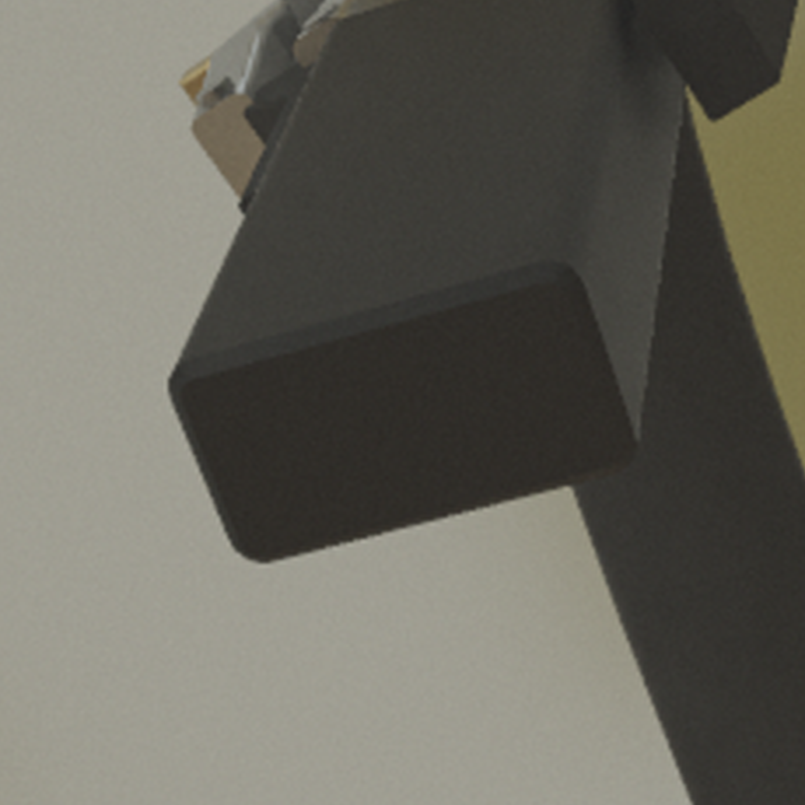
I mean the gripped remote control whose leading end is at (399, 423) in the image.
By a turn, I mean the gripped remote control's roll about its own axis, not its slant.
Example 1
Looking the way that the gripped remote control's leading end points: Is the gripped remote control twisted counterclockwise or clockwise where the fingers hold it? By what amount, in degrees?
16° counterclockwise

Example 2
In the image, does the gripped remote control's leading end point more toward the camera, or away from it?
Toward

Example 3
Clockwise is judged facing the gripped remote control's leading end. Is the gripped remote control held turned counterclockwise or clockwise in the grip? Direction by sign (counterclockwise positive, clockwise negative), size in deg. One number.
-16

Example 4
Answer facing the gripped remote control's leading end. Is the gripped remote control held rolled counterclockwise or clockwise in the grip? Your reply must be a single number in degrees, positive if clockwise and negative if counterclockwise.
16
